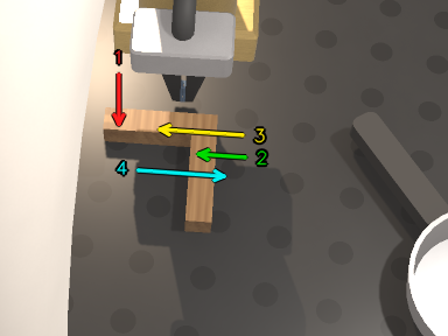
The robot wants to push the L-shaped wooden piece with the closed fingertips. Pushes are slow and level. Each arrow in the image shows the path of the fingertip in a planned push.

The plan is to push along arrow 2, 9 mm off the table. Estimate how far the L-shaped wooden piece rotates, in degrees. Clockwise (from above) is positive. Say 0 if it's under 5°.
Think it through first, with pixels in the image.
The push goes from [245, 157] to [199, 154].
In the image, it goes mostly left.
The center of mass is at [178, 152].
The push's line passes through the center of mass.
Pushing left, through the center of mass, slides it with almost no turn.
Answer: 0
